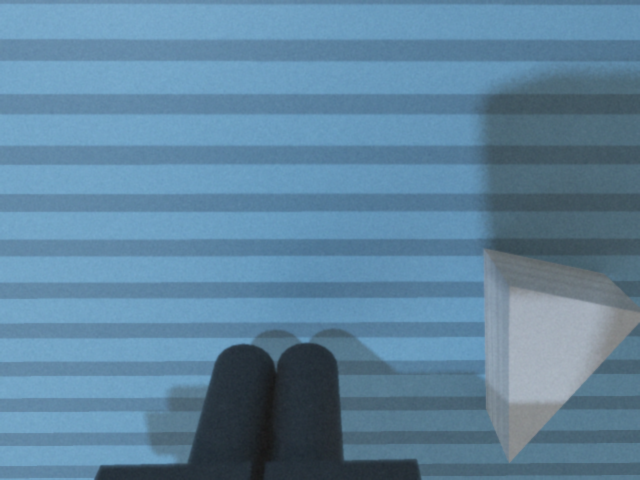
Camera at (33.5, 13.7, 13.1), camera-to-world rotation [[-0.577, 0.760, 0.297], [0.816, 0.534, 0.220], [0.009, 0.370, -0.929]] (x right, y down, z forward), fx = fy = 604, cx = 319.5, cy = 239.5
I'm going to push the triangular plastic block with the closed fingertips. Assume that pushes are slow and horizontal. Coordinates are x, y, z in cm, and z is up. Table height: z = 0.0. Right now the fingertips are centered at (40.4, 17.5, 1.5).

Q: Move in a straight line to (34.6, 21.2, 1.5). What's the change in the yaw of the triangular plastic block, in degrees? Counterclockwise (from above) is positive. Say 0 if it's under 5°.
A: -59
